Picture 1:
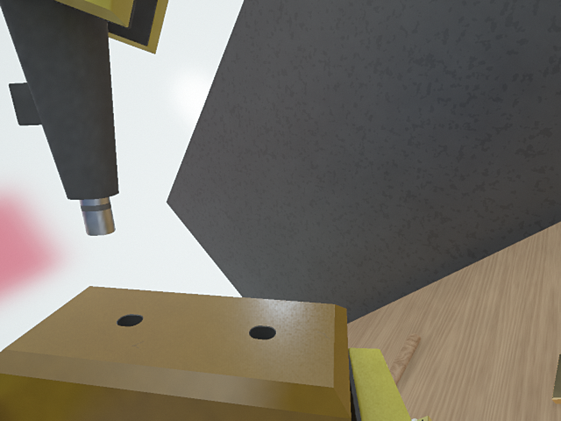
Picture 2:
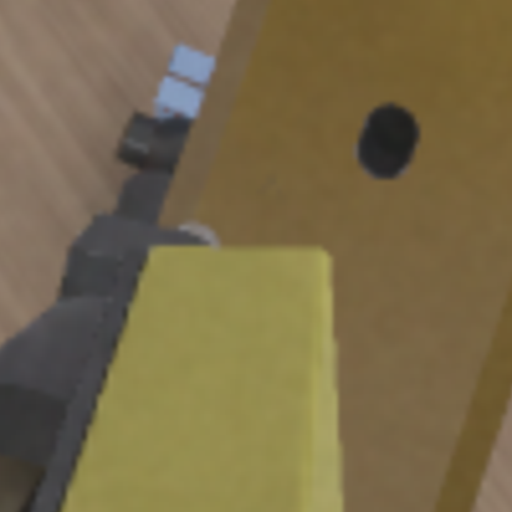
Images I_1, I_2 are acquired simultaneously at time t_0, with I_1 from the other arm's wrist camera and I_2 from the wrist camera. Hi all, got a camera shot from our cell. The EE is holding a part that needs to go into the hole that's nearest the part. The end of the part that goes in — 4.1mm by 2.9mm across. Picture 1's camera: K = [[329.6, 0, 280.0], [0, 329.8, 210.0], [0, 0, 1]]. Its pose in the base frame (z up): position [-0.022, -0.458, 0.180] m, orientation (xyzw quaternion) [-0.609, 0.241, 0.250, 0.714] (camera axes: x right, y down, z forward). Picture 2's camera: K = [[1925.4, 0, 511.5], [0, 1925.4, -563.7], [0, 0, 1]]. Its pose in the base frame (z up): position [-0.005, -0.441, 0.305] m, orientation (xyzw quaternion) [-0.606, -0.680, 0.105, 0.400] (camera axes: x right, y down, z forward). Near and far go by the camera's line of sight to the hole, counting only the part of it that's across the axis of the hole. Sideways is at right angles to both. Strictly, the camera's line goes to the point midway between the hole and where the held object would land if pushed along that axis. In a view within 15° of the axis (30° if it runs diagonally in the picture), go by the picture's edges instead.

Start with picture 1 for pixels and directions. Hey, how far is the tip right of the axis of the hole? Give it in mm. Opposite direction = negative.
-1.7
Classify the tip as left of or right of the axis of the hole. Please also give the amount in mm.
left, 1.7 mm
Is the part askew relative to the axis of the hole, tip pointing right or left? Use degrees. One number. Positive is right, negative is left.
0
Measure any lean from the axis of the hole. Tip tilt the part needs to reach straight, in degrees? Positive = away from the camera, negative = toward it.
+2°
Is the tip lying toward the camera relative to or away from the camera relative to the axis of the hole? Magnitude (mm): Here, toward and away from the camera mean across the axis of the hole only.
toward, 7.7 mm
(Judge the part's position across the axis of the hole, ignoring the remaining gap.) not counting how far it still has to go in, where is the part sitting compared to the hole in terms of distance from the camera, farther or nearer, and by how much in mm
nearer, 7.7 mm
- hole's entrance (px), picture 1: x=129, y=320
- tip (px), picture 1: x=101, y=232
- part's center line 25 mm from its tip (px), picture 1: x=64, y=49
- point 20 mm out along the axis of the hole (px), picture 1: x=111, y=221
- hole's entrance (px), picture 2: x=387, y=141
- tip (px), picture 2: x=190, y=260
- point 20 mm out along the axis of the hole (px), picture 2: x=336, y=239
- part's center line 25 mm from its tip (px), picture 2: x=63, y=450
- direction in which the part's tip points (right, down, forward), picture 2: [0.04, 0.11, 0.99]
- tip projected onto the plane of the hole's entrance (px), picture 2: x=267, y=155
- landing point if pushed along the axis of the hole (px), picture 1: x=124, y=347
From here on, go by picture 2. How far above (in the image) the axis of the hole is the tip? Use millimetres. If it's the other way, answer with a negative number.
-1.0
